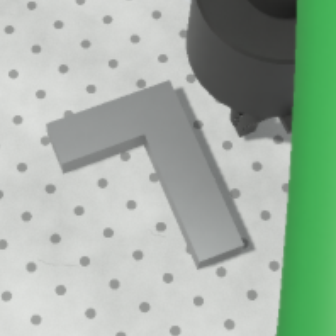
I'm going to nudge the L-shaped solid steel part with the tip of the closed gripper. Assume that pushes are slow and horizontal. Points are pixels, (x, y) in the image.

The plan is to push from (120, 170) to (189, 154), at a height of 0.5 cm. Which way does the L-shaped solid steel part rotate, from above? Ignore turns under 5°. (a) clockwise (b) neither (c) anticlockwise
b
